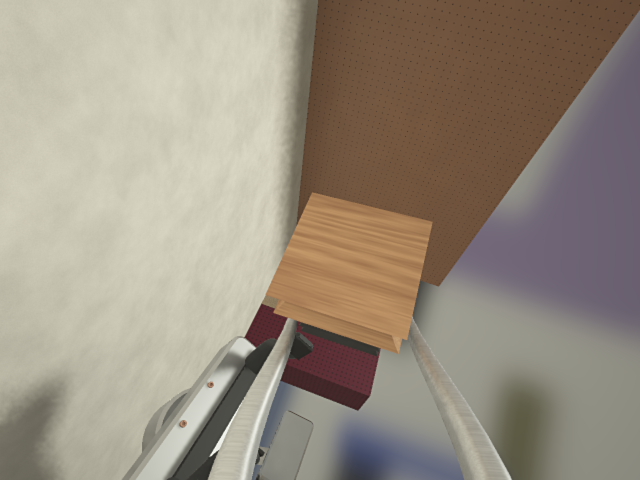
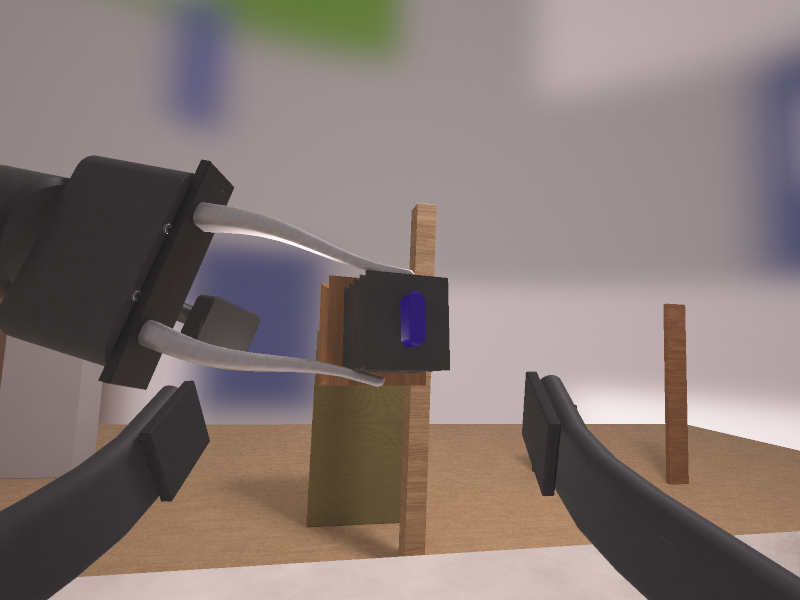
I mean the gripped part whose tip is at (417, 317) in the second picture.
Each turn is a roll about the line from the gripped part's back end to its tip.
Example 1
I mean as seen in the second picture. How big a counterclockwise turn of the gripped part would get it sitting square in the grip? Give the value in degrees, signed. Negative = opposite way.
-16.6

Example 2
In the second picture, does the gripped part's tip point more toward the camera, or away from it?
Toward

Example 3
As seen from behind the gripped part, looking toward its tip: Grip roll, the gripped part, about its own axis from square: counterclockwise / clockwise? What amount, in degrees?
16.6° clockwise
